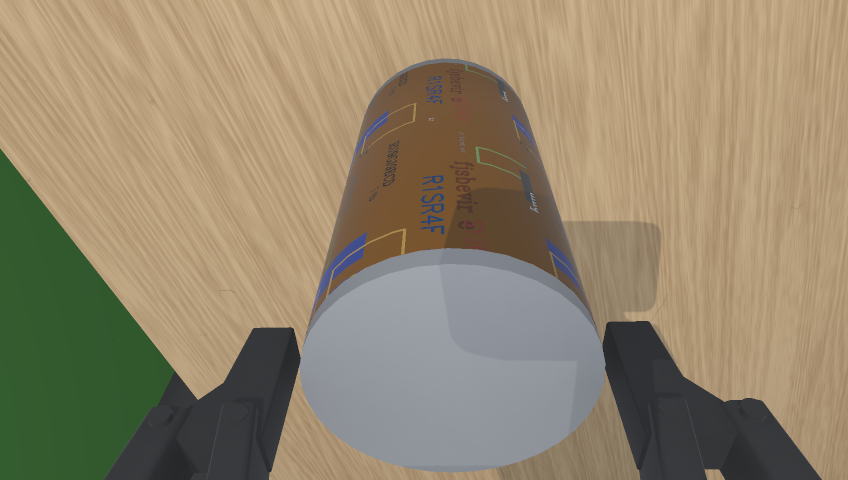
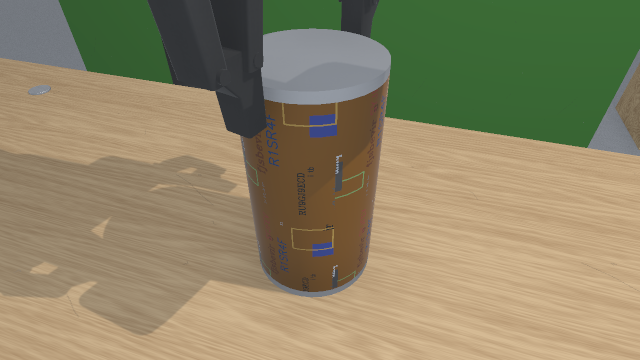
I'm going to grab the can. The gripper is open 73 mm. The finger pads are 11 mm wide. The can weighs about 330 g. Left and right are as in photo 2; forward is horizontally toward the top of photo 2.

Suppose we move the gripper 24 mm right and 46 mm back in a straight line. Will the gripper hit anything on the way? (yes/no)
yes
